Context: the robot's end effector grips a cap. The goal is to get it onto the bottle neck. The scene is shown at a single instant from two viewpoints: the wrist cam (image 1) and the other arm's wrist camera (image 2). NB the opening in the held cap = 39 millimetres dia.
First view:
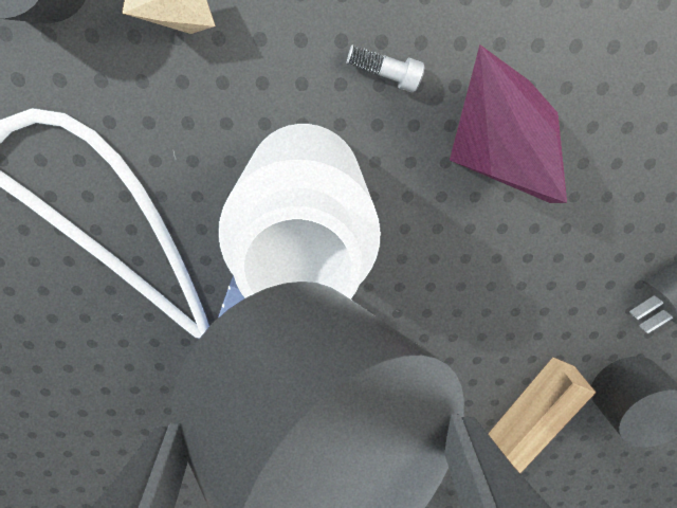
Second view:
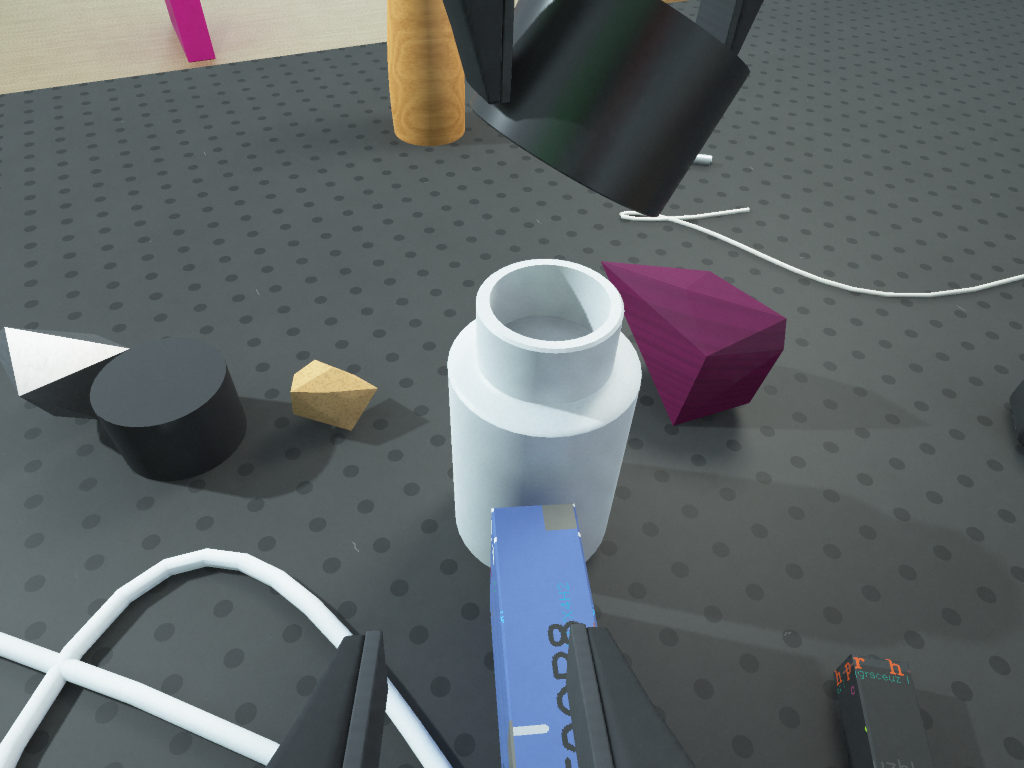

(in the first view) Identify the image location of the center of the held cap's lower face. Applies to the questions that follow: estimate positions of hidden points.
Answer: [280, 379]
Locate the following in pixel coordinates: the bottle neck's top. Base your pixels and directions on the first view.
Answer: [298, 269]
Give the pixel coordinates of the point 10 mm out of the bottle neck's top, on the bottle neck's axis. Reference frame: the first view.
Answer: [296, 286]
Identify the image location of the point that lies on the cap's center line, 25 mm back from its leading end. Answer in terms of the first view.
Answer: [350, 460]
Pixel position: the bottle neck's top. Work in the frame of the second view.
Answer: [550, 300]
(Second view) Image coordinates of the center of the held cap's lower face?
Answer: [565, 160]
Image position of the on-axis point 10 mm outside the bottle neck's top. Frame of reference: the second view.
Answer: [553, 267]
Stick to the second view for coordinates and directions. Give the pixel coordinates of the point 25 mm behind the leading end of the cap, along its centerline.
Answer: [633, 37]
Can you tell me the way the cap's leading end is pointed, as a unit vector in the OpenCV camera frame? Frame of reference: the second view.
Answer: [-0.48, 0.78, 0.41]
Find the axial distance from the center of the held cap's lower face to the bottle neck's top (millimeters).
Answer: 40.4 mm
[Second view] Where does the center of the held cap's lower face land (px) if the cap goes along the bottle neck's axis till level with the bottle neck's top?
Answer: [551, 314]
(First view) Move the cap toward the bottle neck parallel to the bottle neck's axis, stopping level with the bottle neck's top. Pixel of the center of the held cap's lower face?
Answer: [290, 284]
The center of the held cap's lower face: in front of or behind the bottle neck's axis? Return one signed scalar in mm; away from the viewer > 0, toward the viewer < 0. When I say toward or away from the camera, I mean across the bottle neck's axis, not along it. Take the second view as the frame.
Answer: -5.6
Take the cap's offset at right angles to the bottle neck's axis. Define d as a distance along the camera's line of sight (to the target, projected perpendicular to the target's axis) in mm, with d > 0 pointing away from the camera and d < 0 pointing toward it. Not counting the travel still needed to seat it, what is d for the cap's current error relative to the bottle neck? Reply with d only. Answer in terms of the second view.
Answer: -5.6
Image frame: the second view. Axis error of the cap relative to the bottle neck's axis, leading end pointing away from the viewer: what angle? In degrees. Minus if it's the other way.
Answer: -20
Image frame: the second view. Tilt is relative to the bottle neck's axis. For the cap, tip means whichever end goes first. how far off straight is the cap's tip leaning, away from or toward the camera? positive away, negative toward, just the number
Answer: -20°
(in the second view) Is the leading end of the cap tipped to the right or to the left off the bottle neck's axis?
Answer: Left
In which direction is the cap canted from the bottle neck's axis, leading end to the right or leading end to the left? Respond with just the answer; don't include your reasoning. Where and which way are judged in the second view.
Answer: Left
